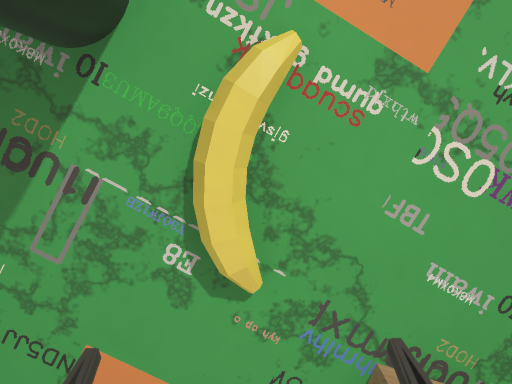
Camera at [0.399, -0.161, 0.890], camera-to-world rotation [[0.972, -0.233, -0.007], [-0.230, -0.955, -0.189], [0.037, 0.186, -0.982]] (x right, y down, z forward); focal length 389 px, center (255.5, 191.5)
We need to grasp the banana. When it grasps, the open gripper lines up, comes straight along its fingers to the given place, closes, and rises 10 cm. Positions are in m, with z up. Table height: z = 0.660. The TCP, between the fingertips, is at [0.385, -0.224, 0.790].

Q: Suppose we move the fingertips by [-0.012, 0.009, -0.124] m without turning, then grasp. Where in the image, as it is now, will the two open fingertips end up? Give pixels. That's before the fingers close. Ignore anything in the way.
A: [150, 218] and [288, 215]

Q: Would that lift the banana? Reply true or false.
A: true

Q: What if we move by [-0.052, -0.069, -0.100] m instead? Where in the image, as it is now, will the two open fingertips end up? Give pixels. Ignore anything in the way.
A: [110, 376] and [253, 371]

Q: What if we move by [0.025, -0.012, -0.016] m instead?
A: [203, 337] and [449, 330]

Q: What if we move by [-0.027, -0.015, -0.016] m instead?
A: [52, 381] and [298, 373]

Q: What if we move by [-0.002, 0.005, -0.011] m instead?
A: [102, 318] and [365, 310]

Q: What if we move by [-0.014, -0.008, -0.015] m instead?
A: [82, 355] and [333, 347]
